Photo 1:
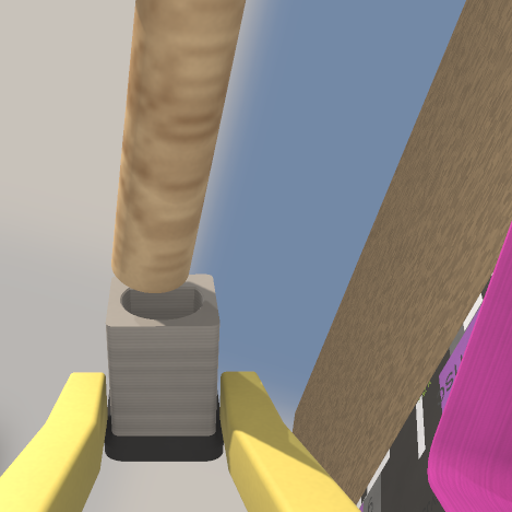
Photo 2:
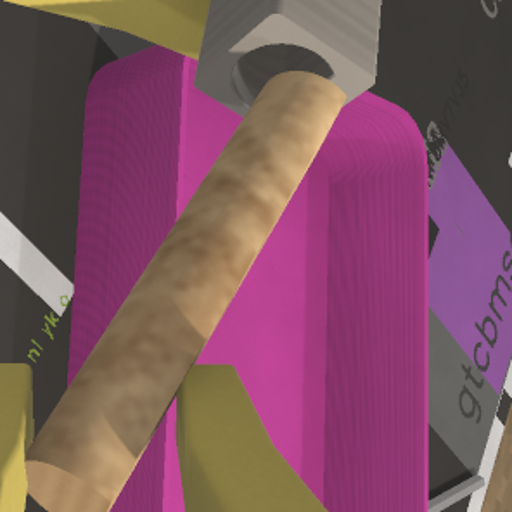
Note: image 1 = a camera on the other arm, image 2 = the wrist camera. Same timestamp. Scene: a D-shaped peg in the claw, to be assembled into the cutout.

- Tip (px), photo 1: (150, 265)
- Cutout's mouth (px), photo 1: (162, 298)
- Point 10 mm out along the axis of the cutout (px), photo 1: (161, 244)
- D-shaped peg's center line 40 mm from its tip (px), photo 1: (185, 31)
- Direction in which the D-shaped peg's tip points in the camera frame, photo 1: [-0.09, 0.69, 0.71]
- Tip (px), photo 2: (307, 111)
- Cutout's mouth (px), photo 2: (281, 82)
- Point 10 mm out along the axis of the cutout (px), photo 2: (274, 135)
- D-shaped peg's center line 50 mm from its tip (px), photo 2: (137, 390)
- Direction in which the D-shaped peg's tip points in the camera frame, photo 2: [0.51, -0.70, 0.49]
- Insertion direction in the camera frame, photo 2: [0.23, -0.81, 0.54]
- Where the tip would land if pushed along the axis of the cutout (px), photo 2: (310, 86)
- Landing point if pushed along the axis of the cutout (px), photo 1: (150, 289)
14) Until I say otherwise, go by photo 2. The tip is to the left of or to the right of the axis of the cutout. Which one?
Right
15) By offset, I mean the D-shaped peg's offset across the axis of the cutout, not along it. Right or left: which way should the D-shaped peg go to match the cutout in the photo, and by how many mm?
Left, 3.8 mm
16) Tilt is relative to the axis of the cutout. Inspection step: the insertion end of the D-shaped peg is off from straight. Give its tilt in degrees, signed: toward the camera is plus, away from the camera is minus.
-3.4°
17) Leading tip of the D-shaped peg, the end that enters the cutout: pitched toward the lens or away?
Away
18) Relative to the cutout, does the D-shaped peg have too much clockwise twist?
No.
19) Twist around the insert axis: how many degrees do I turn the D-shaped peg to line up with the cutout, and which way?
24.1°, clockwise
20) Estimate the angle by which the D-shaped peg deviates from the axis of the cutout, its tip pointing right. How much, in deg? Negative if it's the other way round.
17.2
